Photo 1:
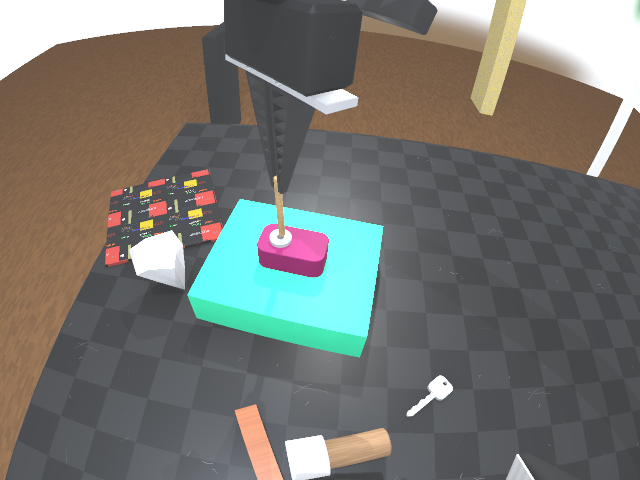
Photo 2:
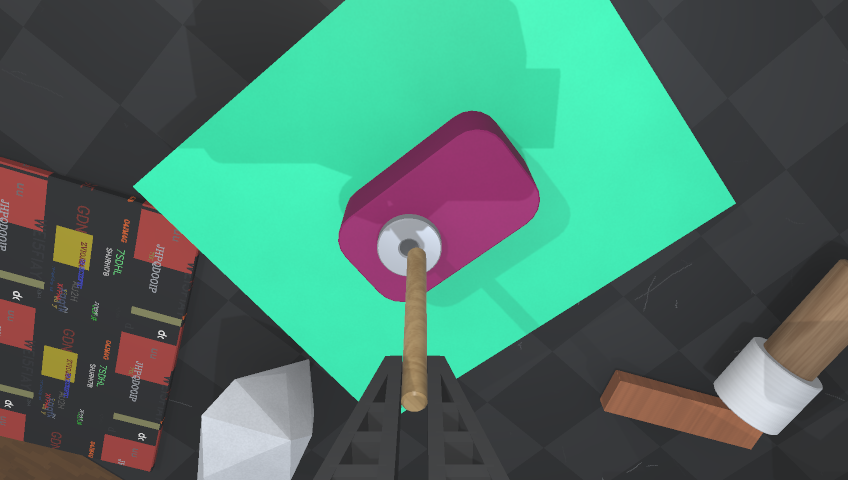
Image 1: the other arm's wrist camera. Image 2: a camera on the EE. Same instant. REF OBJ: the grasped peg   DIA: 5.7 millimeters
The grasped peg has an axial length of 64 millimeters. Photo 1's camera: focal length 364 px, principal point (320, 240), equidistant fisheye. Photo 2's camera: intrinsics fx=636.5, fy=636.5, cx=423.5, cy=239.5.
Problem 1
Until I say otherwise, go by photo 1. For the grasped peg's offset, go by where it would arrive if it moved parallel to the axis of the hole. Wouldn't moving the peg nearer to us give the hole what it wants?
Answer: No

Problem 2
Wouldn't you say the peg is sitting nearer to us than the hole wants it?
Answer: Yes

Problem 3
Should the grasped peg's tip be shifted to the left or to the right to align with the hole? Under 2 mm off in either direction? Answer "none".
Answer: none

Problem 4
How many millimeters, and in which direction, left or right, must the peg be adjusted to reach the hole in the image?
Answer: 1.4 mm, left

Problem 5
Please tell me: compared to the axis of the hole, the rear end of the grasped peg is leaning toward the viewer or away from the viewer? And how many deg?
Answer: toward, 2°

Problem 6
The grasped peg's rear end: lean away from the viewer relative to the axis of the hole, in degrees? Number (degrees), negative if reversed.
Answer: -2

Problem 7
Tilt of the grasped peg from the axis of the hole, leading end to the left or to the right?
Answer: right

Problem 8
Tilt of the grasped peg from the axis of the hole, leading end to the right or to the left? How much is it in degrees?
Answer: right, 3°

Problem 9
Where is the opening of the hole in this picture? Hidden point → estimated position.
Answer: (280, 236)

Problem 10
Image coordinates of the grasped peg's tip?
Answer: (282, 234)

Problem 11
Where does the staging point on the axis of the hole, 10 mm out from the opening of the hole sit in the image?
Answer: (280, 228)

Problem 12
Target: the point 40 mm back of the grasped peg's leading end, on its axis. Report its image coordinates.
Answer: (279, 200)

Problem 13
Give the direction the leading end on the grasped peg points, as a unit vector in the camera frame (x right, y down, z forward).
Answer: [-0.02, 0.66, 0.75]

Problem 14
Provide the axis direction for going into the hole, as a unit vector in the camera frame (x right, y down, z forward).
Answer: [-0.06, 0.68, 0.73]

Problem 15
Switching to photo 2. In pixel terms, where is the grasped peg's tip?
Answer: (416, 254)

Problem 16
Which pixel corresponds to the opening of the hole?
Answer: (409, 248)

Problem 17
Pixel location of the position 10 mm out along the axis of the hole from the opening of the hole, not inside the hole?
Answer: (408, 263)

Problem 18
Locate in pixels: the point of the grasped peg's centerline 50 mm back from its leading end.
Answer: (414, 361)

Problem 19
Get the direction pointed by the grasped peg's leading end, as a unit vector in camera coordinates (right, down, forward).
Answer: [0.00, -0.48, 0.88]

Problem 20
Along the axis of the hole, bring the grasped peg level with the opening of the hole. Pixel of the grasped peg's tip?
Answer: (416, 248)

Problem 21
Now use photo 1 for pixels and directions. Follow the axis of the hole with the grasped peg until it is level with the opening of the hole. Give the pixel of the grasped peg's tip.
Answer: (282, 238)
